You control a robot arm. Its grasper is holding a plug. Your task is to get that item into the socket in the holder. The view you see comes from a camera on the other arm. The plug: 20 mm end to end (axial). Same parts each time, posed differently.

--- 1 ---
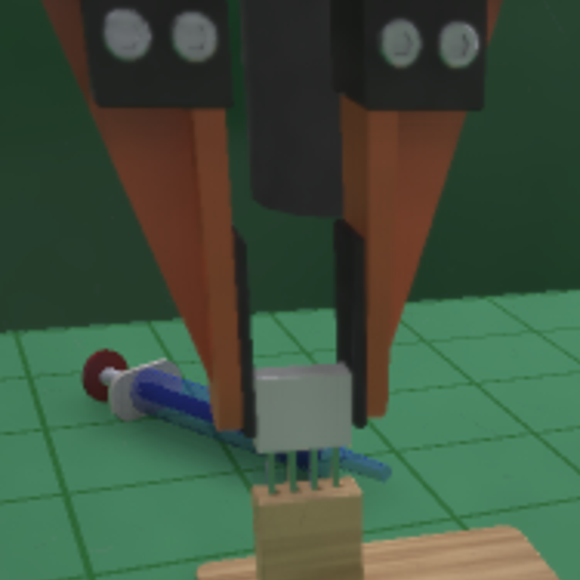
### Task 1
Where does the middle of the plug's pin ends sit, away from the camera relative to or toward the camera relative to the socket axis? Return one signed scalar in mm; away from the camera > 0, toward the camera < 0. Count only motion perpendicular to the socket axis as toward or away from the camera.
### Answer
-2
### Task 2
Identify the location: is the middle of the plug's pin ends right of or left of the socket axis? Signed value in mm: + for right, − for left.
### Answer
0
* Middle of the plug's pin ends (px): (303, 489)
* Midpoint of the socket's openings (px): (306, 489)
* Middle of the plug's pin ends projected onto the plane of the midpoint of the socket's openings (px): (304, 494)

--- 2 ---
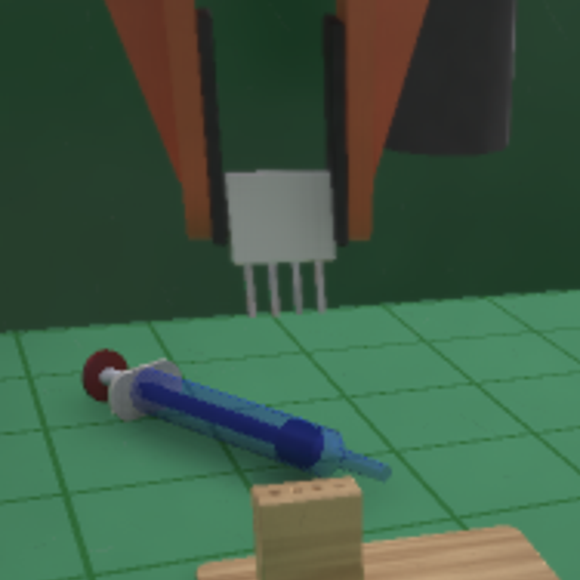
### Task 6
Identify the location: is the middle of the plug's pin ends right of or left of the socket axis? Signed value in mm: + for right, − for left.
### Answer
-2
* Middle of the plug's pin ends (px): (287, 314)
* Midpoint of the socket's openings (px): (306, 489)
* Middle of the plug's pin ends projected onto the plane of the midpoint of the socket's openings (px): (295, 488)

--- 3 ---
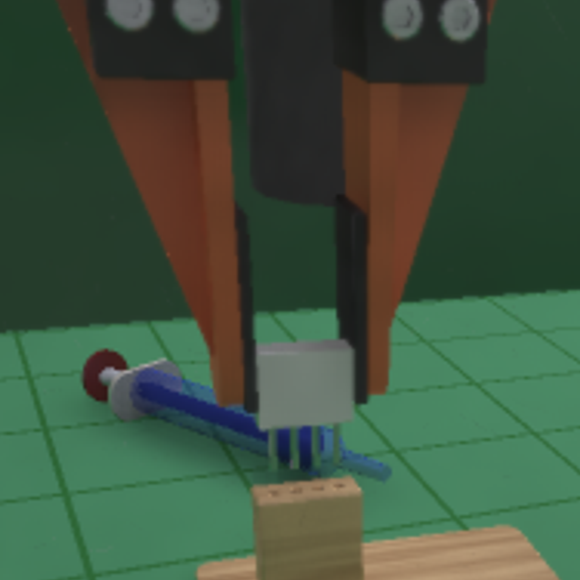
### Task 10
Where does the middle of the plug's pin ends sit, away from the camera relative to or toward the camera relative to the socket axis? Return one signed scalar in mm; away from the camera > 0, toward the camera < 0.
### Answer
0
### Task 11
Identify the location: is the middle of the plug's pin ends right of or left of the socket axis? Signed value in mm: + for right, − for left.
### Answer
0
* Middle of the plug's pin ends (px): (305, 466)
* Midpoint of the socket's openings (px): (306, 489)
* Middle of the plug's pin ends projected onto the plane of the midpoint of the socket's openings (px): (306, 489)

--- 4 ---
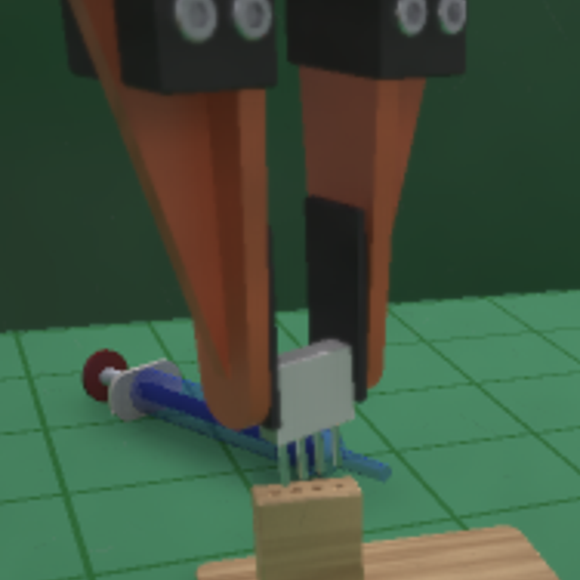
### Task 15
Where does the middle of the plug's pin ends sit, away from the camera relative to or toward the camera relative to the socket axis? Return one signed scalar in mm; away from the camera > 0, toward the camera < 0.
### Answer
-4
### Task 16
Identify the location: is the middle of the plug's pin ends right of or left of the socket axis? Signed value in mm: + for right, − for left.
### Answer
1
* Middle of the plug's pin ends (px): (312, 475)
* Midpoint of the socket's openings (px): (306, 489)
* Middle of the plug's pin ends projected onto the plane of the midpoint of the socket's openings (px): (313, 499)

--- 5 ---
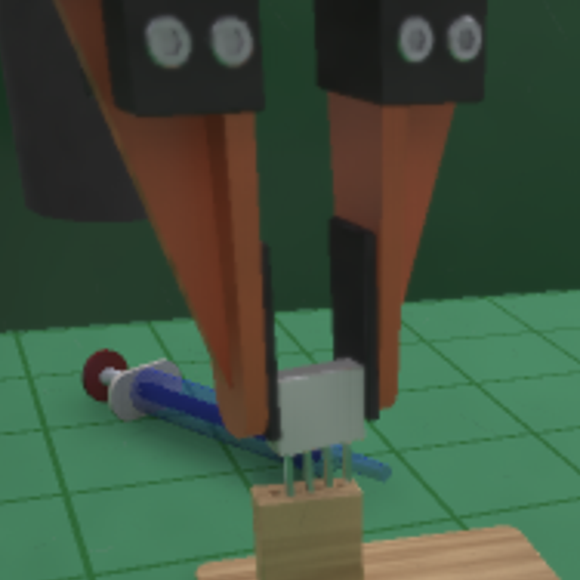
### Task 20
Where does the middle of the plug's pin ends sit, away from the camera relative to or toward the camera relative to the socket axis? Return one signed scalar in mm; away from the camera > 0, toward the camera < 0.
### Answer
-2
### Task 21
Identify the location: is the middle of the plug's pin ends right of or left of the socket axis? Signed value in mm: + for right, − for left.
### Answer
2
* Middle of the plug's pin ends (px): (319, 488)
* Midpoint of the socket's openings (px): (306, 489)
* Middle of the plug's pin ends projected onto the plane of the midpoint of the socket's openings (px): (319, 492)
